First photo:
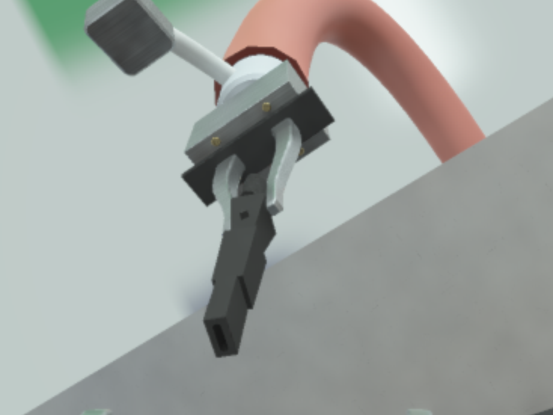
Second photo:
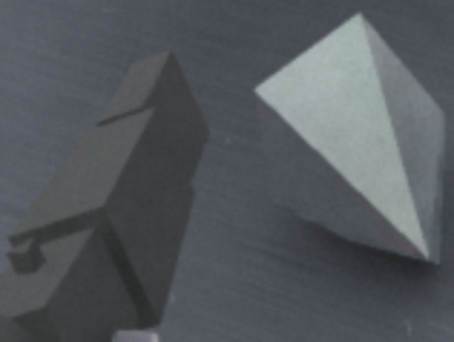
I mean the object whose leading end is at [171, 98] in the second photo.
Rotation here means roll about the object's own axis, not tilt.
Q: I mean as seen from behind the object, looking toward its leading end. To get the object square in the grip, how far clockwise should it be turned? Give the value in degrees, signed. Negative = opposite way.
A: 23
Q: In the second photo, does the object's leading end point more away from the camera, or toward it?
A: Away
